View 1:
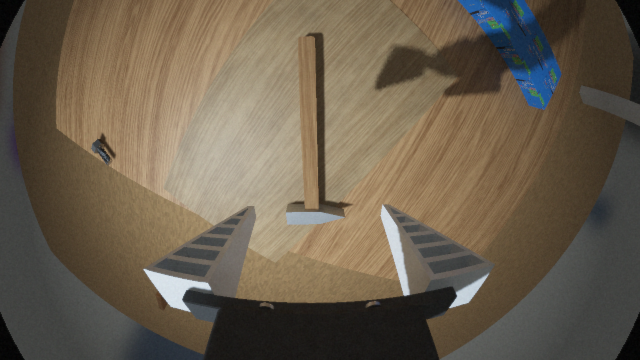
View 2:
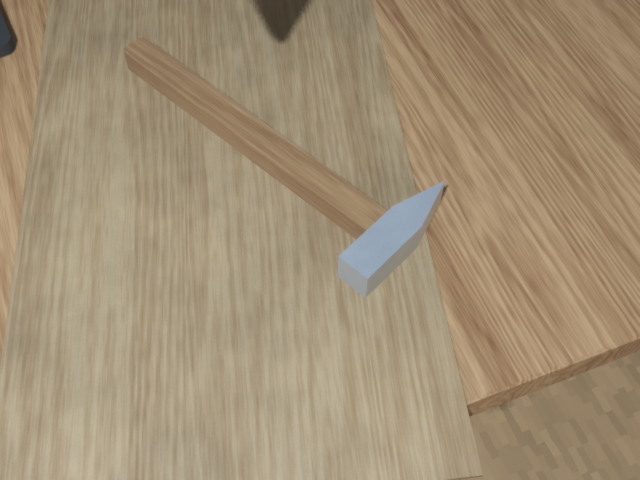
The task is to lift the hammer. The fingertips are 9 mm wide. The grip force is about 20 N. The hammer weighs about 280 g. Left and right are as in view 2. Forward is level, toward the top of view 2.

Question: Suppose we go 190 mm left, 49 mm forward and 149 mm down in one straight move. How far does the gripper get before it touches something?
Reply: All the way
